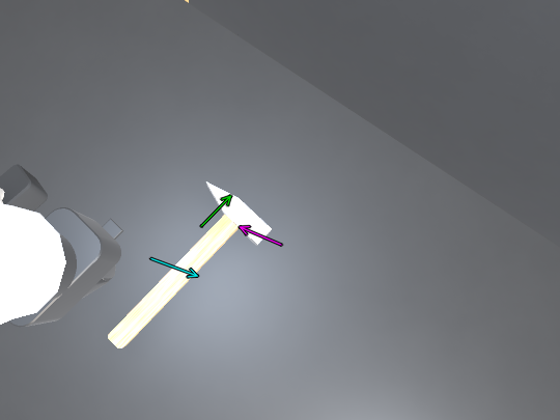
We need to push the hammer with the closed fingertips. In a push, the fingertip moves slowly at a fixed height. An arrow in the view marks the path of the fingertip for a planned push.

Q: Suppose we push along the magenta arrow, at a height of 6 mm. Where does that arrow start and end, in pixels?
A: From [281, 244] to [240, 227]

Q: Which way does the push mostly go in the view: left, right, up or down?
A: left

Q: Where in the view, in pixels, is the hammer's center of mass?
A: [232, 223]

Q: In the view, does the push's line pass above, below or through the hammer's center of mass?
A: Through it

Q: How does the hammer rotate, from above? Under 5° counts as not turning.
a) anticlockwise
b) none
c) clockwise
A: b
